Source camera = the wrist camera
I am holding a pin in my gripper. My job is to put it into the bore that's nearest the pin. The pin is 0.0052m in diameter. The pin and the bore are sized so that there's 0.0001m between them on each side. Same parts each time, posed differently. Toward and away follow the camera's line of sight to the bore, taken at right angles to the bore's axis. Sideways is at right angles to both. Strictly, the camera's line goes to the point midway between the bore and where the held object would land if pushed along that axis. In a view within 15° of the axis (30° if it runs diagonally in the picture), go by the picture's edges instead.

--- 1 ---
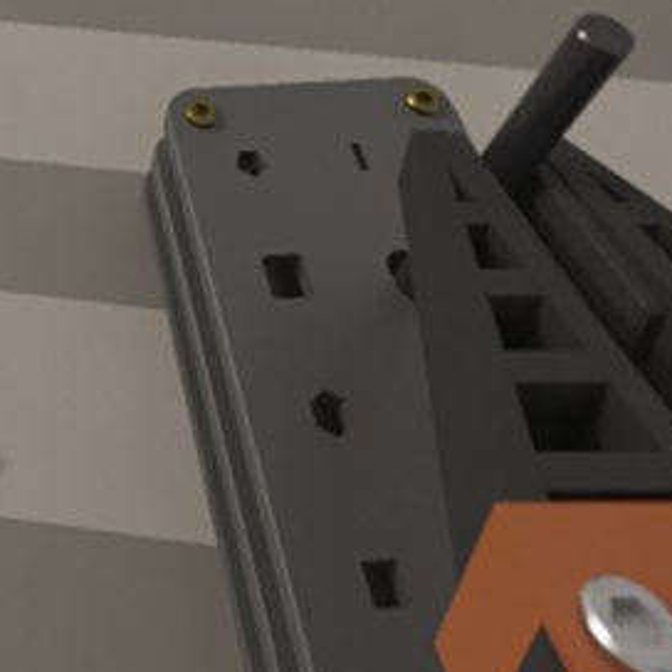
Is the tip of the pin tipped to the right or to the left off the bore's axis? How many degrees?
right, 2.1°
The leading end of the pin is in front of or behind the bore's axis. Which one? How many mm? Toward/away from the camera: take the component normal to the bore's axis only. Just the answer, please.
in front, 3 mm
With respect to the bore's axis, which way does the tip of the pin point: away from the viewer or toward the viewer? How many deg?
toward, 1.9°
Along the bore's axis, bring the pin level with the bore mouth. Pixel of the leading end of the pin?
(408, 292)

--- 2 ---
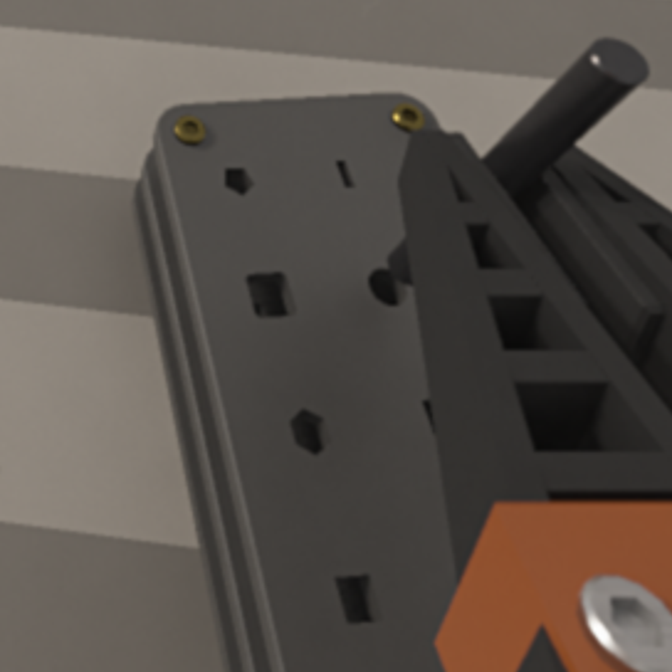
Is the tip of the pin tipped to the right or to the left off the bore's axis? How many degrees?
left, 0.5°
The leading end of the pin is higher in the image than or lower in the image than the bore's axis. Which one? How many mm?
0 mm
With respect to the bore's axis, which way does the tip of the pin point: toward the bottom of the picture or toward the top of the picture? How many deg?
up, 0.3°
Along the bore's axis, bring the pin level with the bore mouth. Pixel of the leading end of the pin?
(387, 286)

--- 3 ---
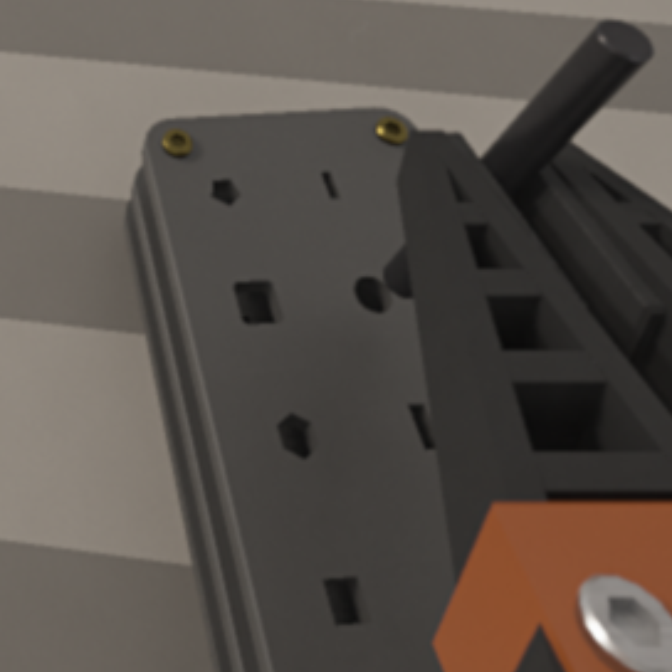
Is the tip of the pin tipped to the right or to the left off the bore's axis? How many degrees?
left, 2.1°
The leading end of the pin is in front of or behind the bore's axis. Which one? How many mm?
in front, 2 mm
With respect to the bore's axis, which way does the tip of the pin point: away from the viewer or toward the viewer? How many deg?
toward, 3.1°
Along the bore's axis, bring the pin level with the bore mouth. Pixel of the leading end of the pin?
(377, 310)

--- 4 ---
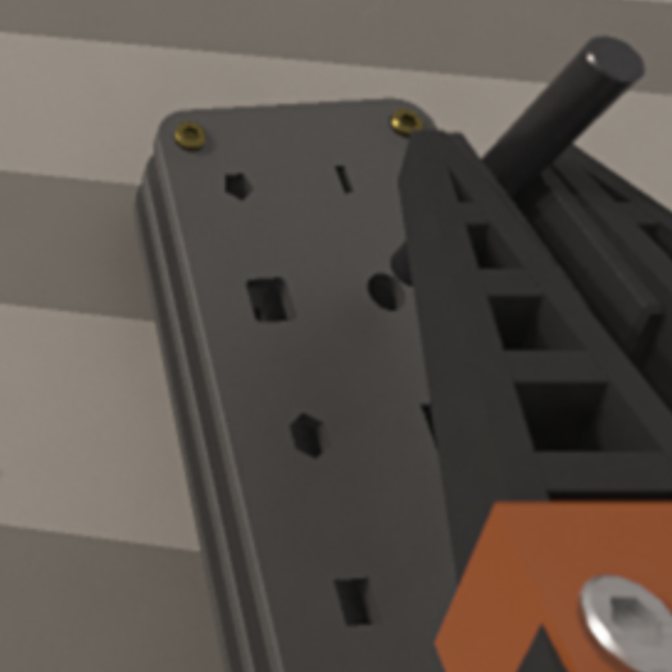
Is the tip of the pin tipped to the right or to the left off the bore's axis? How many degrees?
0.0°
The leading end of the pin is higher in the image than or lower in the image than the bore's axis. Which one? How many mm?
0 mm
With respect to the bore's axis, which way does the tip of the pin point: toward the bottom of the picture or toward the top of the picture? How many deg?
0.0°
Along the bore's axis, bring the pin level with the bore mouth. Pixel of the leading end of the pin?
(386, 291)

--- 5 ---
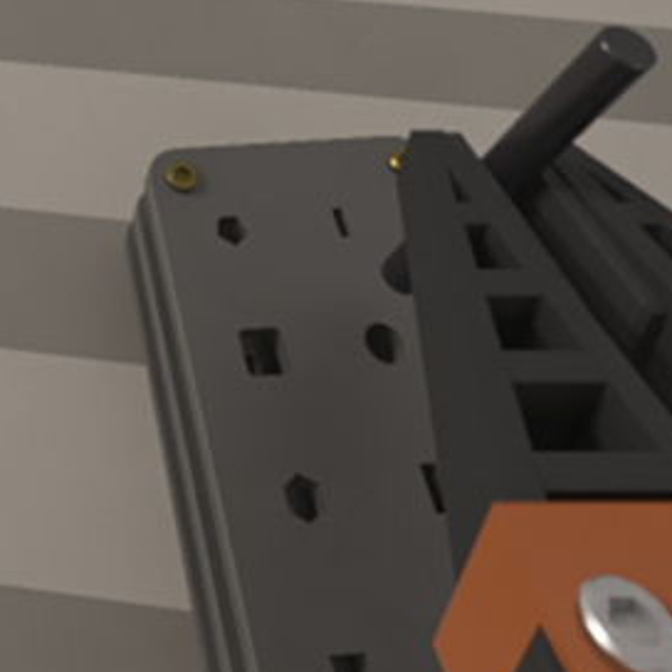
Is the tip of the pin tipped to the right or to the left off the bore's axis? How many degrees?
left, 3.7°
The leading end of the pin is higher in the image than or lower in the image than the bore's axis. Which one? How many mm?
higher, 6 mm
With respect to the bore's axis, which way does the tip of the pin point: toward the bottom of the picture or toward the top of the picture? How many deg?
down, 2.4°
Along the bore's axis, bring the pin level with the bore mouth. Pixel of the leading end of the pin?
(376, 299)

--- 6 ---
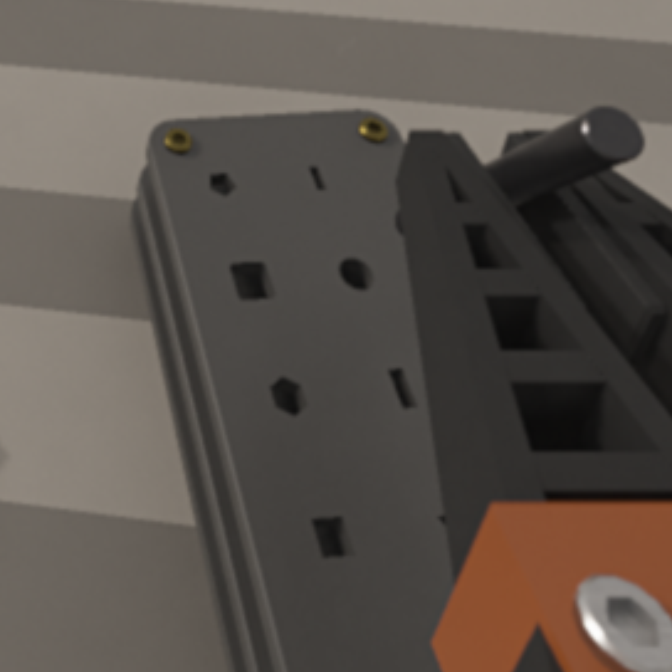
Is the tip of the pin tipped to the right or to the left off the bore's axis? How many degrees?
left, 9.5°
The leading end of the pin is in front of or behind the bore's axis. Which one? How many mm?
in front, 2 mm
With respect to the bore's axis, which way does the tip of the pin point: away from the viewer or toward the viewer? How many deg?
away, 18.5°
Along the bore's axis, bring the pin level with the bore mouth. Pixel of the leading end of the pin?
(367, 294)

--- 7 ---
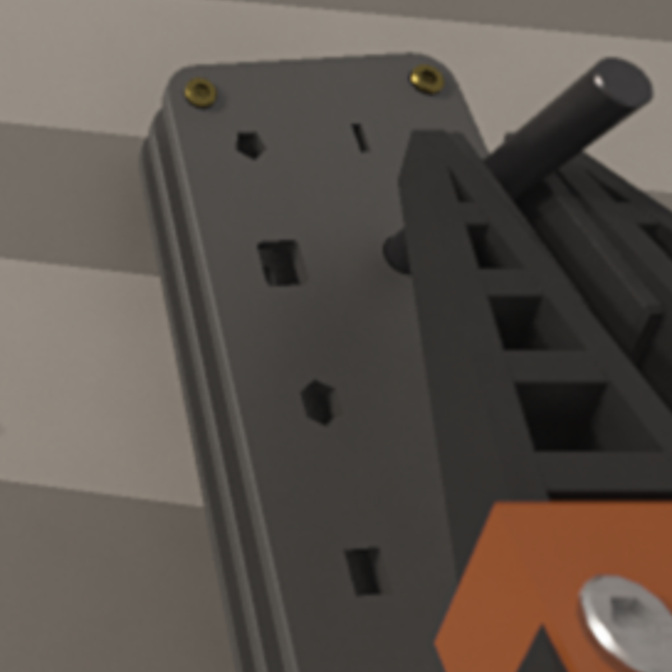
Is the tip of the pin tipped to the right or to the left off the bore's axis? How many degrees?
right, 0.2°
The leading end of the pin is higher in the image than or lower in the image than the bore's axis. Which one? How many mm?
0 mm
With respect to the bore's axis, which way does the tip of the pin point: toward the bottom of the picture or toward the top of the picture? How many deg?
0.0°
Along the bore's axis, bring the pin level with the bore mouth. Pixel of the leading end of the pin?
(402, 255)

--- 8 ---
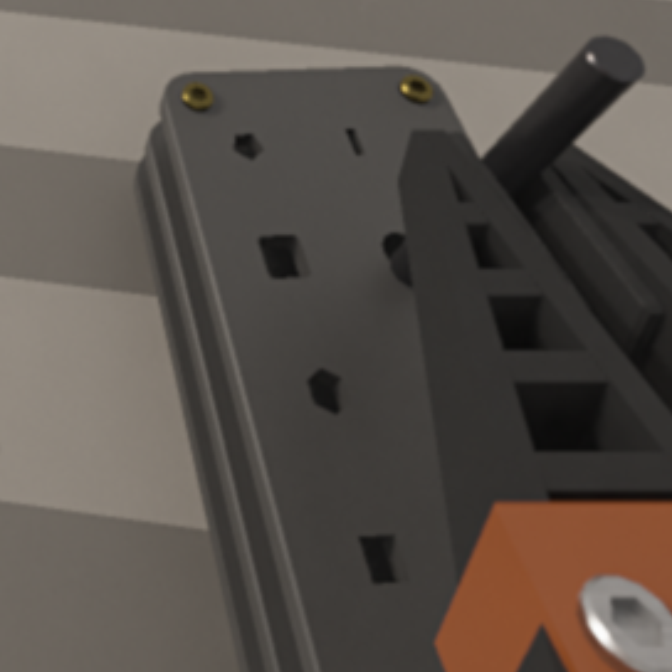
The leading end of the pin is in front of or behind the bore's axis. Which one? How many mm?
in front, 2 mm
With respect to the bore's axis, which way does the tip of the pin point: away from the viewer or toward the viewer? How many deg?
away, 4.0°
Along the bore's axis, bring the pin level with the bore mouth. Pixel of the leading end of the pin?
(407, 270)
